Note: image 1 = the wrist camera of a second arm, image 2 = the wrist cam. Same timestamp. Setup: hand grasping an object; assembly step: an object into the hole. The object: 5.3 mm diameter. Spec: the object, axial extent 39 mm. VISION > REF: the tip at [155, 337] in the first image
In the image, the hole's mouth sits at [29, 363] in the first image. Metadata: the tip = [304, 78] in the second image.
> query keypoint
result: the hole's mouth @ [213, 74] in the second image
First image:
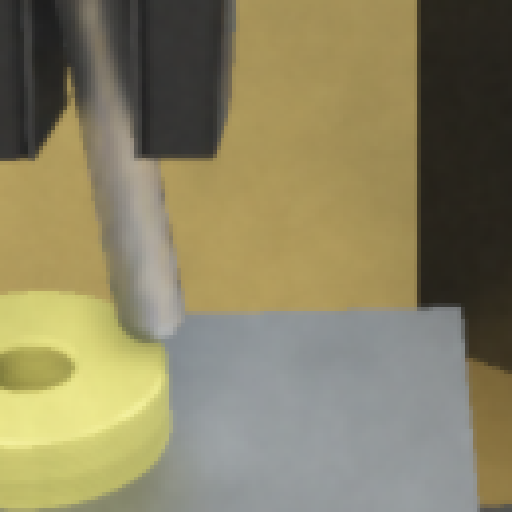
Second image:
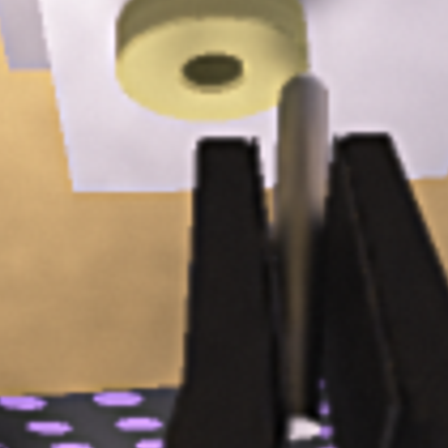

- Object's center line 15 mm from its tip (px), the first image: [122, 161]
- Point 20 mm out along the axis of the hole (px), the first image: [10, 133]
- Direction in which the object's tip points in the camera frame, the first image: [0.14, 0.83, 0.55]
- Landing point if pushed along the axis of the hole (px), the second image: [303, 66]
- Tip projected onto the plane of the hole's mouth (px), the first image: [156, 354]
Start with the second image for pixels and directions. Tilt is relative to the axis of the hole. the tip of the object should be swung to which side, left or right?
left
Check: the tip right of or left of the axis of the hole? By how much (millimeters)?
10 mm right
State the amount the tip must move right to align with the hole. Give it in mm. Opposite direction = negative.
-10
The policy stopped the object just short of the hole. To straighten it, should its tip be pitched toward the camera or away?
Its tip should be pitched toward the camera.
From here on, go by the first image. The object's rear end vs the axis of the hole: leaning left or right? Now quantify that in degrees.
6.3° left
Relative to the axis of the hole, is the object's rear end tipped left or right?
Left
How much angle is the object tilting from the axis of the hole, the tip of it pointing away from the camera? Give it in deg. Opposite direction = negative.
-4.7
